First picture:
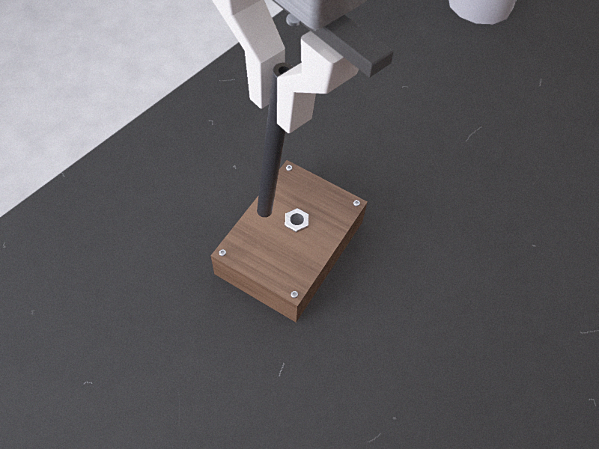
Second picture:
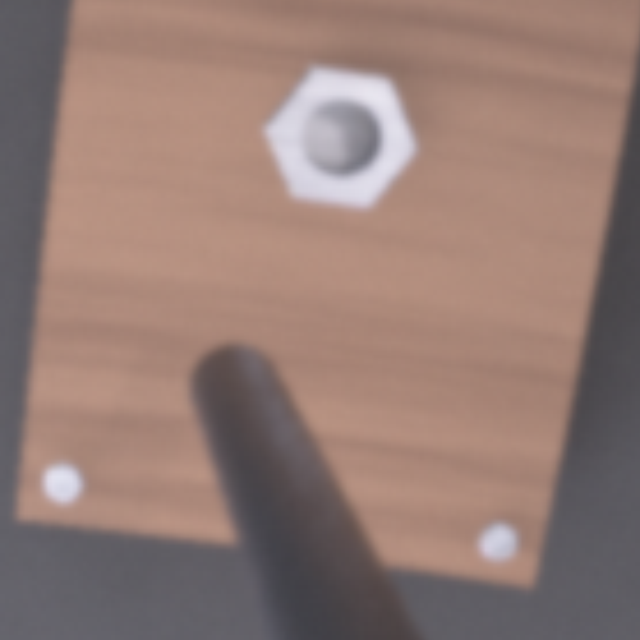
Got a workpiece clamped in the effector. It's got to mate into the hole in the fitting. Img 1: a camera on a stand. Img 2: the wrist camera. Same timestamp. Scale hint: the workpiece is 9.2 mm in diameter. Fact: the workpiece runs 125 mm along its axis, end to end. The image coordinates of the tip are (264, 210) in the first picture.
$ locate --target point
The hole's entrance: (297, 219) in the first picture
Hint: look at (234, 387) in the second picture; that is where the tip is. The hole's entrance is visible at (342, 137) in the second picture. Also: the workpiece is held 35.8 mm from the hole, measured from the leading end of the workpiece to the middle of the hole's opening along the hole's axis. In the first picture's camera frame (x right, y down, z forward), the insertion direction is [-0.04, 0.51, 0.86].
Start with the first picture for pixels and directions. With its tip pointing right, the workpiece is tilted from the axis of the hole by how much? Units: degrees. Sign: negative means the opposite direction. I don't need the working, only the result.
-5
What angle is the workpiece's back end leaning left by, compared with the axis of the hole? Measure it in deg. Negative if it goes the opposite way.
-5
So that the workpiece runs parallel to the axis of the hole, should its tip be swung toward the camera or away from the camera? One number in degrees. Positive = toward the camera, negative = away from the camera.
5
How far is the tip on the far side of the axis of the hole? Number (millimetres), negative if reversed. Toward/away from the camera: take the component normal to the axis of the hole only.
-16
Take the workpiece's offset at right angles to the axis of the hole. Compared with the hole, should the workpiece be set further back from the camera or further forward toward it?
Further back
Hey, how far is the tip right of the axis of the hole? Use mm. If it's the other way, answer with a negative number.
-20
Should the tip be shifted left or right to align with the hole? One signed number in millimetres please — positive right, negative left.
20
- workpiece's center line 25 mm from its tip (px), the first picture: (267, 190)
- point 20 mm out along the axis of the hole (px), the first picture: (298, 202)
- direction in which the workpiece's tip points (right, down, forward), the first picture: [-0.12, 0.43, 0.90]
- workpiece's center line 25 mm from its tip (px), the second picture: (265, 458)
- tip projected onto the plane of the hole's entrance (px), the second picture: (236, 329)
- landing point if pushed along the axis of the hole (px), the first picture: (265, 240)
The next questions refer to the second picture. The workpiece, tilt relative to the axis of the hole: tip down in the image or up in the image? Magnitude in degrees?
3° up
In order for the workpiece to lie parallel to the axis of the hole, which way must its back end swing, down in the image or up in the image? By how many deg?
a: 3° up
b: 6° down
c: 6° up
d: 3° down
a
